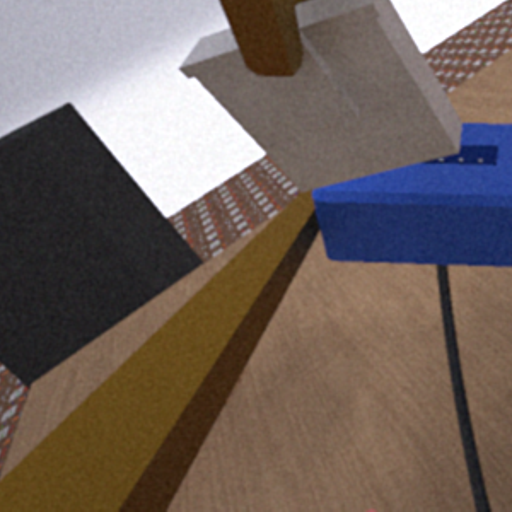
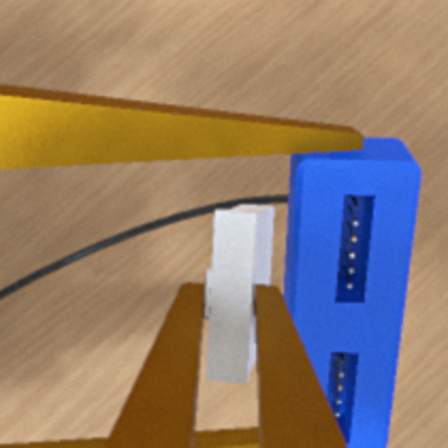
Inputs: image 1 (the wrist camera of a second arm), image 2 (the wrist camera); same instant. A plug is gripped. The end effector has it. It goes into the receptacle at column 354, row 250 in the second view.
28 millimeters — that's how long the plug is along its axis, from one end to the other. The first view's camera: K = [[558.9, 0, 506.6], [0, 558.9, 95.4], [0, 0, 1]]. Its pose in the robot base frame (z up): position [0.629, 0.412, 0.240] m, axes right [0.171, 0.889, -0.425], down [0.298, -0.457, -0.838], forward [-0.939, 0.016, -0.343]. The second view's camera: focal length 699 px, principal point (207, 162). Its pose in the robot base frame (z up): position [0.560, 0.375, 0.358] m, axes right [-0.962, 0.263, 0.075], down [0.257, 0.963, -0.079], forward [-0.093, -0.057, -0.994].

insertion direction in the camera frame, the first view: [0.00, 0.86, 0.51]
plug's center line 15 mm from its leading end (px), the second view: (243, 283)
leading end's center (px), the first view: (382, 158)
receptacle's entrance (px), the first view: (431, 153)
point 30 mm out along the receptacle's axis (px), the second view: (378, 322)

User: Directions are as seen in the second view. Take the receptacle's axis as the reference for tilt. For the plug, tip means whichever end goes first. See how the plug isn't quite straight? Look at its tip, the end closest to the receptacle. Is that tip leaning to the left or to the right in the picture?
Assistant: Right
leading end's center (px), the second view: (255, 271)
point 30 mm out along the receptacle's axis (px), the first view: (419, 23)
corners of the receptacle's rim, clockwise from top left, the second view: (344, 194), (375, 195), (364, 303), (334, 302)
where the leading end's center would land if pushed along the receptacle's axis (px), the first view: (393, 232)
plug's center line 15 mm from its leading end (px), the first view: (332, 93)

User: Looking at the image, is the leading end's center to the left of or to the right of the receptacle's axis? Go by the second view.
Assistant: left

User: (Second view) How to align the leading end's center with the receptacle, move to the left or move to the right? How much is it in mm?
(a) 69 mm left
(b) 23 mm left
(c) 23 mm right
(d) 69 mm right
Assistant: c

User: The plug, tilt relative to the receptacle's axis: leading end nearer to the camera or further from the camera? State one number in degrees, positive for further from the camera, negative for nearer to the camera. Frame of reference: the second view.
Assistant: +22

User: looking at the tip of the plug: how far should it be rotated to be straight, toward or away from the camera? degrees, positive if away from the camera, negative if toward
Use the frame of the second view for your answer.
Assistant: -22°
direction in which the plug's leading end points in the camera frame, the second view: [0.22, -0.01, 0.98]
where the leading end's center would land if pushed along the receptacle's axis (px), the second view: (253, 236)

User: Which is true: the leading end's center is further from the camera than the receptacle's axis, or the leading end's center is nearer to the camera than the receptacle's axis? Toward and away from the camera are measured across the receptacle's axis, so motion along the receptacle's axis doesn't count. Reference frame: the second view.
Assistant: nearer

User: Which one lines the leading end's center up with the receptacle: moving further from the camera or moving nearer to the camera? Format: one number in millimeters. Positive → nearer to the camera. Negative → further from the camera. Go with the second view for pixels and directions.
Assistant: -8
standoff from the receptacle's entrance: 16 mm
